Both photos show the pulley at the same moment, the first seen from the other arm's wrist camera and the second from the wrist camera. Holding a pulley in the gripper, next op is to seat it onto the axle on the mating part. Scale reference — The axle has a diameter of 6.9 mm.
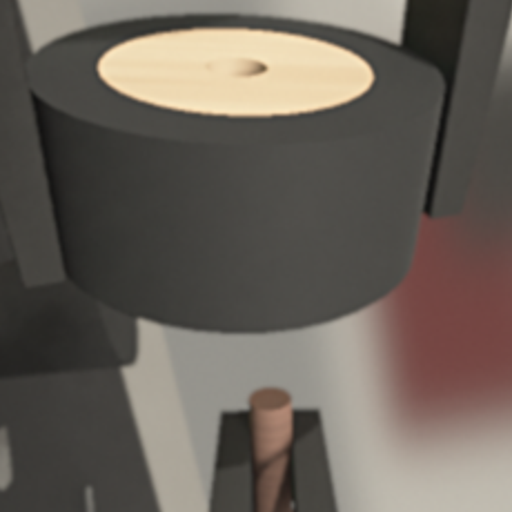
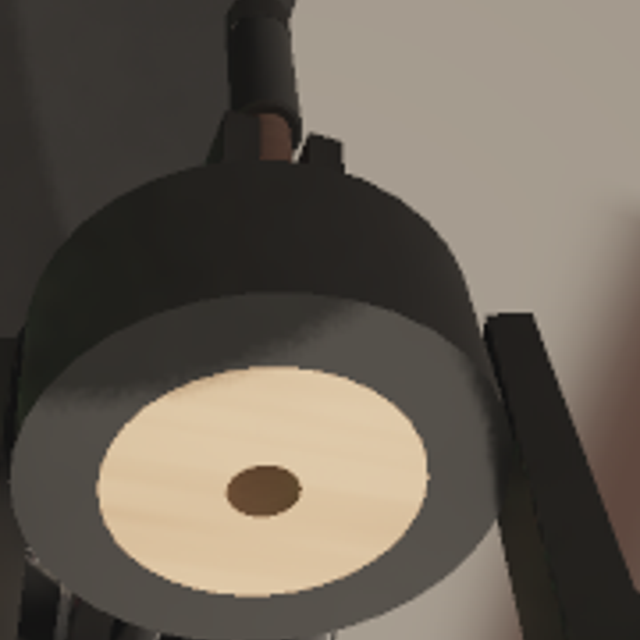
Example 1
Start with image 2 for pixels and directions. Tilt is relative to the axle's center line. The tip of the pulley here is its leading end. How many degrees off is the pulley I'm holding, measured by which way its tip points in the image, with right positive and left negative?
-2°

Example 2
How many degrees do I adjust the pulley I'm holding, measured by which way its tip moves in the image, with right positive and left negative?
2°

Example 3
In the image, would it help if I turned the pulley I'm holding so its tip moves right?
Yes

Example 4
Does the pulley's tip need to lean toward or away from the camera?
It needs to lean away from the camera.

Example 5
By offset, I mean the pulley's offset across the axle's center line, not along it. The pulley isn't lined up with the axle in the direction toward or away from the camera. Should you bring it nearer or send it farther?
Farther

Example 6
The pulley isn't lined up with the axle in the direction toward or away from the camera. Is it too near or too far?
Too near

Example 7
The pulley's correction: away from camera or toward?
Away from the camera.

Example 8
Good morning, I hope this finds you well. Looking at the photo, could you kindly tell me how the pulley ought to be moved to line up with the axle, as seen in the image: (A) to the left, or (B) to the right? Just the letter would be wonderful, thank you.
B

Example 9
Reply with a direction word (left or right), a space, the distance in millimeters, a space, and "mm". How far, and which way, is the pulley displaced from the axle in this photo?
left 3.9 mm

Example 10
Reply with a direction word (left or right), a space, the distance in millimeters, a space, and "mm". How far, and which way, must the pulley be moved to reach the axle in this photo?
right 3.9 mm
